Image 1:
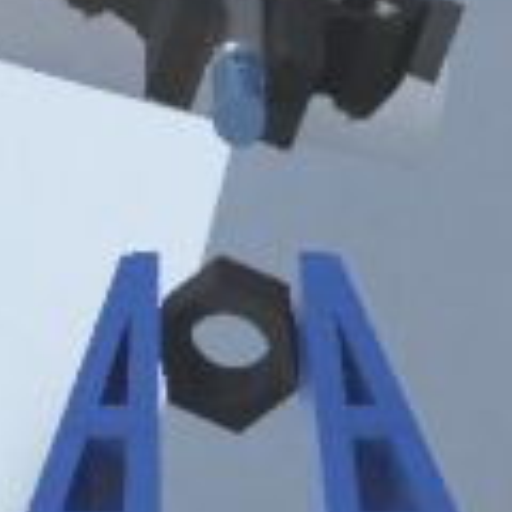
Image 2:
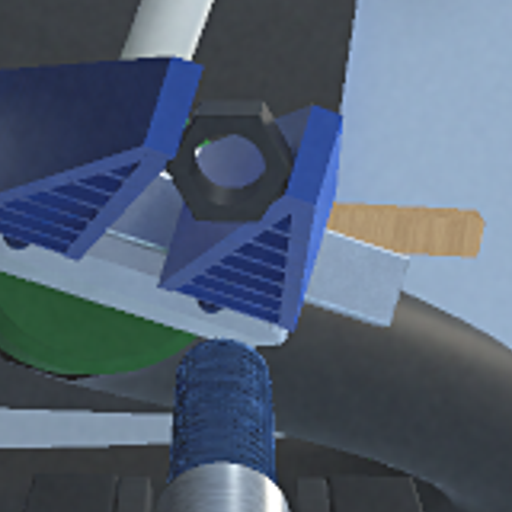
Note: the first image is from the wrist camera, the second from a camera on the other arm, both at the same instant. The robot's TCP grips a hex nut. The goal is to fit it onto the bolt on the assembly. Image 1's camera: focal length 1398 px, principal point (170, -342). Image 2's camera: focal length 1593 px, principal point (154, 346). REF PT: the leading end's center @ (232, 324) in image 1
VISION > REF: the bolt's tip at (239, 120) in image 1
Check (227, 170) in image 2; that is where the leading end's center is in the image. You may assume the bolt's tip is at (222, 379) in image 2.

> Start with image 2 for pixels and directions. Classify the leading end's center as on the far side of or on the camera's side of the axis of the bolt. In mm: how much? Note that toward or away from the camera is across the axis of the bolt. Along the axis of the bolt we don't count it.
Far side, 1.3 mm

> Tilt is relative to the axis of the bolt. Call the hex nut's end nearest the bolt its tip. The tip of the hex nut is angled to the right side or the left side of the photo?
It is angled to the left side.

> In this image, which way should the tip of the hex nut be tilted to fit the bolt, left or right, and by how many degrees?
Right, 4 degrees

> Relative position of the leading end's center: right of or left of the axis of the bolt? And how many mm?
Right, 0.4 mm
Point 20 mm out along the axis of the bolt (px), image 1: (239, 174)
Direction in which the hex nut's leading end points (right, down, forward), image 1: [0.12, -0.01, 0.99]
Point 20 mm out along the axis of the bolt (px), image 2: (223, 285)
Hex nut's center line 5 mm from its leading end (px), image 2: (230, 157)
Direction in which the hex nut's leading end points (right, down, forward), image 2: [-0.11, 0.40, -0.91]
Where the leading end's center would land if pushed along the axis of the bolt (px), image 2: (227, 393)
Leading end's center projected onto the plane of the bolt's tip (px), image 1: (233, 128)
